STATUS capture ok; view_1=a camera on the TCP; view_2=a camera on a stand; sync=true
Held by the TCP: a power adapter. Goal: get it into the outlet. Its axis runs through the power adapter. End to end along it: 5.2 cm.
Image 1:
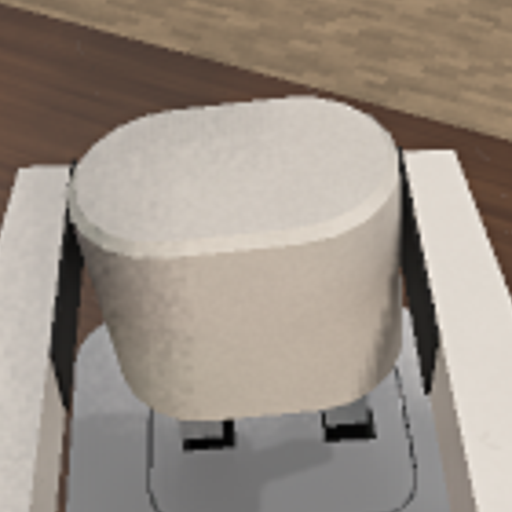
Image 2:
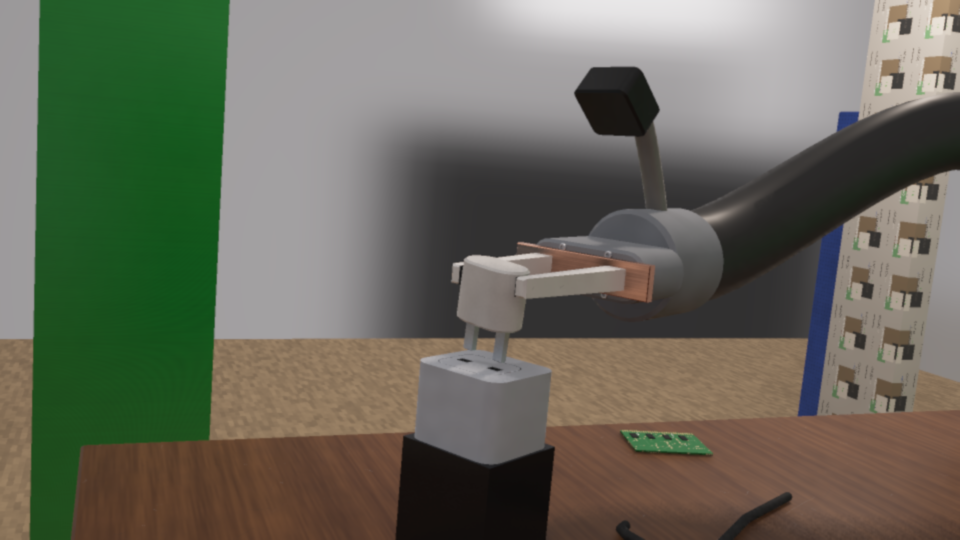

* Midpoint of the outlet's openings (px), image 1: x=278, y=429
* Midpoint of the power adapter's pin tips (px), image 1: x=274, y=421
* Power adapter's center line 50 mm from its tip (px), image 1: x=232, y=181
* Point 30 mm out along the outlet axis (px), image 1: x=278, y=308
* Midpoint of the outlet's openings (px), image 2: x=479, y=364
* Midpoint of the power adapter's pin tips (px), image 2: x=484, y=355
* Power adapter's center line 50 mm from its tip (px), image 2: x=496, y=268
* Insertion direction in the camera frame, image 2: [-0.08, 0.99, 0.14]
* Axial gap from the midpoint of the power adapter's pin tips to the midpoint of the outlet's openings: 5 mm
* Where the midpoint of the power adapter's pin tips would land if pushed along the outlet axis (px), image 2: x=483, y=364
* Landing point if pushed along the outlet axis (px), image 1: x=274, y=440
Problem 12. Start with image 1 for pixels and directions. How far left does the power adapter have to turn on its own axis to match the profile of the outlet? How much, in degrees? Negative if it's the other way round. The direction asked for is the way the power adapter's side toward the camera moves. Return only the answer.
-1
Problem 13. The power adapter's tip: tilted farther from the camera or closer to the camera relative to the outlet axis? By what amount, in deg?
Closer, 1°
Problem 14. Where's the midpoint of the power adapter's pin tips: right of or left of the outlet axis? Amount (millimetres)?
Left, 1 mm
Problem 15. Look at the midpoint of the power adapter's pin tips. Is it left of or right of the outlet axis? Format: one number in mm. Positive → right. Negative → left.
-1
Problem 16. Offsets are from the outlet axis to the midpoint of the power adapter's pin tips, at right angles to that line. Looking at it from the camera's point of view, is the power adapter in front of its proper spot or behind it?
front
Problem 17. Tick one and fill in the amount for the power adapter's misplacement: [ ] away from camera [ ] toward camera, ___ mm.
Toward camera, 2 mm
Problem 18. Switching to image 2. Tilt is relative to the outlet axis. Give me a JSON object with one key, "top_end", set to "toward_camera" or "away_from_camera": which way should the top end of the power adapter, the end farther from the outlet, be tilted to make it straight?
{"top_end": "away_from_camera"}
